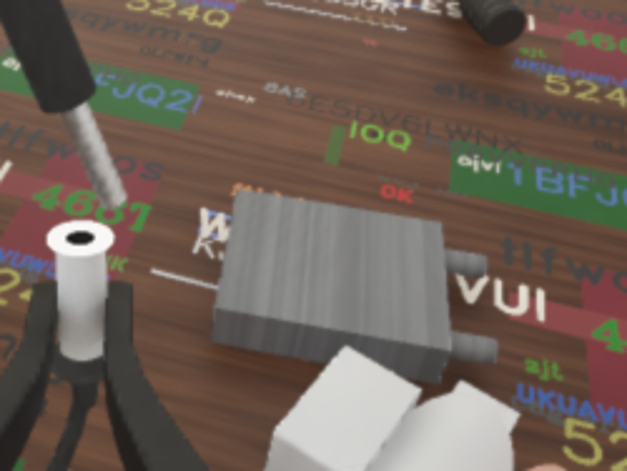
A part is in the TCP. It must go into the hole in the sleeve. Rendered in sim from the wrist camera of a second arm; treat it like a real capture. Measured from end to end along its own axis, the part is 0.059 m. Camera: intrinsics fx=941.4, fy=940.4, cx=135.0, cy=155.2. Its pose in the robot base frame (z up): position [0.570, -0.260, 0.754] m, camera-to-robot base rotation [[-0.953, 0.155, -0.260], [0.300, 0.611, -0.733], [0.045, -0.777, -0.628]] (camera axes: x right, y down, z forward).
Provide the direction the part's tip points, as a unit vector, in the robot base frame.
[-0.32, 0.21, -0.92]
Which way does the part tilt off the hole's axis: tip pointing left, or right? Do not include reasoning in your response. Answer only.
Right
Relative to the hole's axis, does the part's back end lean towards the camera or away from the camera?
Towards
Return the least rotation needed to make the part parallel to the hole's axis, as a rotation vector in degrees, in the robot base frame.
[0, -20, -5]
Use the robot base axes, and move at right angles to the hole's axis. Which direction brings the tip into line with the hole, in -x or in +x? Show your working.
Move right ≈ -5.0 mm, along [-0.97, 0.26, 0.03]
Move away from the camera ≈ 0.6 mm, along [-0.26, -0.94, -0.23]
x: -5.0 × -0.97 + 0.6 × -0.26 = 4.7 mm
Answer: +x
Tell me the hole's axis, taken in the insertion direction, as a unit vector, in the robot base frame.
[0.03, 0.23, -0.97]
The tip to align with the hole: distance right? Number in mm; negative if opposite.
-5.0
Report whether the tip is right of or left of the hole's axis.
Right
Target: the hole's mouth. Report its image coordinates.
(80, 238)
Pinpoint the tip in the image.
(114, 202)
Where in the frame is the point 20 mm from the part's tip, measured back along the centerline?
(62, 83)
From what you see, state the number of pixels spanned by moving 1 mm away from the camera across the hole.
3.6
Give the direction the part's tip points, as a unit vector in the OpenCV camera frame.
[0.33, 0.80, 0.51]
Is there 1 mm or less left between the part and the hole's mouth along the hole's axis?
No
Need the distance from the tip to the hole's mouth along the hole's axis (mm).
6.0
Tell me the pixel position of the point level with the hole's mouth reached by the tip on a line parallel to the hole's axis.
(115, 239)
